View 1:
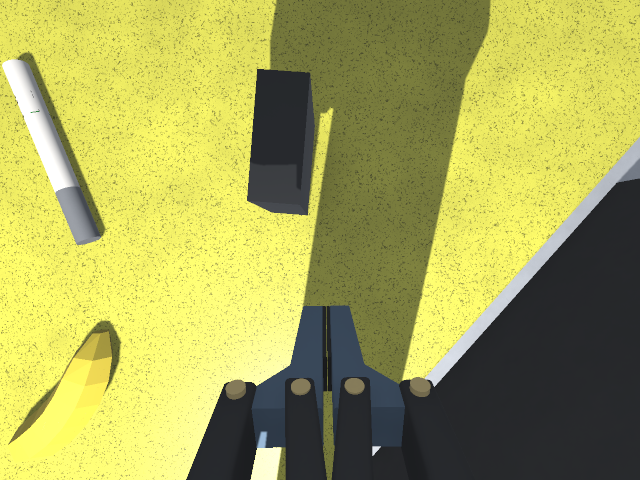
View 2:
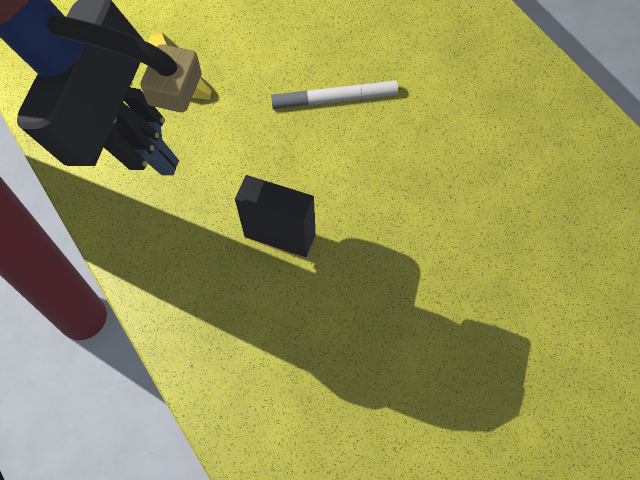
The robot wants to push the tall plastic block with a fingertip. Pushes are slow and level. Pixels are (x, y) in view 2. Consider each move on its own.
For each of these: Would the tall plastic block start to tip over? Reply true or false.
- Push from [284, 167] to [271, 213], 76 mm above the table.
true
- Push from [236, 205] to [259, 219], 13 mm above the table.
false
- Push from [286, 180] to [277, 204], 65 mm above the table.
true
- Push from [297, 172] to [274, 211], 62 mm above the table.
true
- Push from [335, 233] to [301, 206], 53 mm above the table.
false
